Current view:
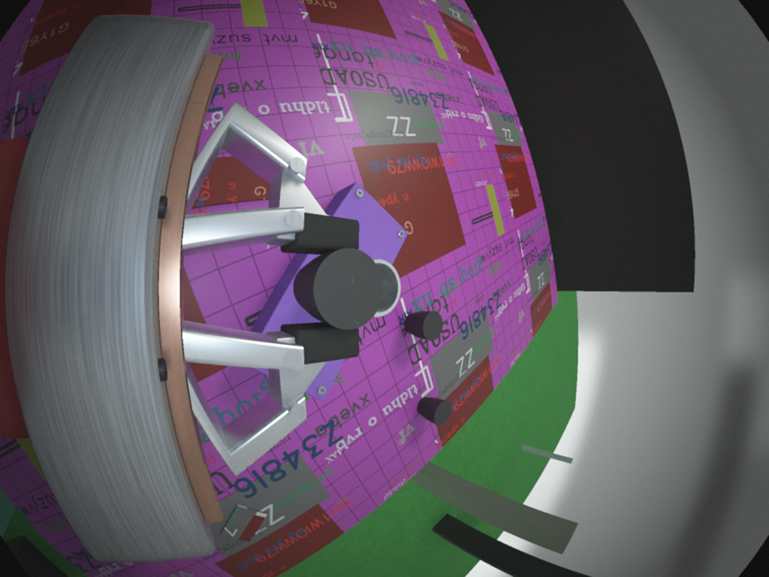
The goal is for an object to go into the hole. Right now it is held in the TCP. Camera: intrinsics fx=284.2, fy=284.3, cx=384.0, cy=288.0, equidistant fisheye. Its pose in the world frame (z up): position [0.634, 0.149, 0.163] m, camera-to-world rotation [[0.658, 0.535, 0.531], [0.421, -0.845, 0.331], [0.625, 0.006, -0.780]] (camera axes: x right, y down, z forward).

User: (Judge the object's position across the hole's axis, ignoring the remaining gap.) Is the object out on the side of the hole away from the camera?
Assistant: No

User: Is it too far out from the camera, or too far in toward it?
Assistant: Too far in toward the camera, 33.8 mm.

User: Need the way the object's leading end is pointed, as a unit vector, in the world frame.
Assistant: [-0.01, 0.01, -1.00]

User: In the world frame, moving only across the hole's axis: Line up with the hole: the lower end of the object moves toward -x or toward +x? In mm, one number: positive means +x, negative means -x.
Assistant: +28.6

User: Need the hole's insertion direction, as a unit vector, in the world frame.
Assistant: [0.00, 0.00, -1.00]

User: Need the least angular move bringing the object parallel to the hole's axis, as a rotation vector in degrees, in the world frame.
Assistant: [-1, -1, 0]

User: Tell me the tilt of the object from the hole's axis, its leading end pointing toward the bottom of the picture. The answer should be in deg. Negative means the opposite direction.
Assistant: -1

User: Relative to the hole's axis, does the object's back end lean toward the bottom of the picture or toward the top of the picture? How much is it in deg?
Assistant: 1 degree down

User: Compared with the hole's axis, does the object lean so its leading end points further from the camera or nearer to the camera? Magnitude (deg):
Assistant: 0 degrees
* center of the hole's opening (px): (379, 287)
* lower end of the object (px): (315, 287)
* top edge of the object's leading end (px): (315, 263)
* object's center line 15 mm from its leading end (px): (336, 288)
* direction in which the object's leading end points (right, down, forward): [-0.63, -0.02, 0.78]
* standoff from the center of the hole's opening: 7.9 mm
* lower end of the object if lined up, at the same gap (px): (391, 287)
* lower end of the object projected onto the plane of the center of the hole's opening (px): (306, 287)
